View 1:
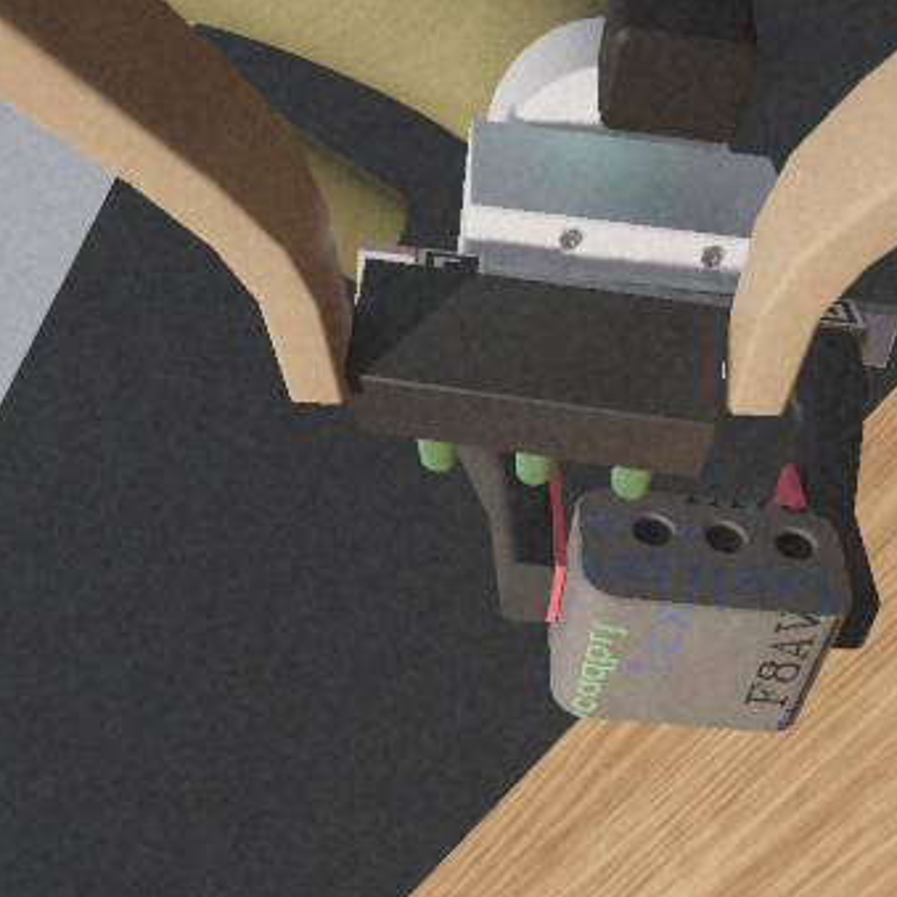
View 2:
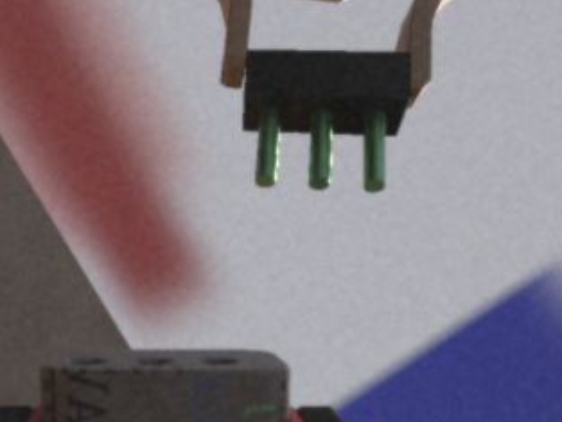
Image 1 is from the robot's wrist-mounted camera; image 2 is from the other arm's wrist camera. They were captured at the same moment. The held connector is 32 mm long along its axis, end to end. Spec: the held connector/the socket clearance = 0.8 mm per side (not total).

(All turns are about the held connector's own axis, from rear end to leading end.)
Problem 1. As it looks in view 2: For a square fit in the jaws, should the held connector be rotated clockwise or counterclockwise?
clockwise
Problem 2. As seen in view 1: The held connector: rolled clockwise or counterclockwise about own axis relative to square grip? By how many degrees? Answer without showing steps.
clockwise, 7°
